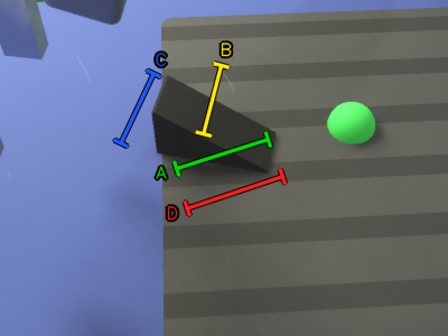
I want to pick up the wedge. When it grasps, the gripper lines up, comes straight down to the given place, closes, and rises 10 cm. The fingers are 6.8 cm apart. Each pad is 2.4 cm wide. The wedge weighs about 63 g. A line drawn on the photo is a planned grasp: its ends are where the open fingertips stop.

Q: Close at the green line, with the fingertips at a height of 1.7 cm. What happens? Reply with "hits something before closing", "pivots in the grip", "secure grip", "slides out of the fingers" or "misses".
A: slides out of the fingers
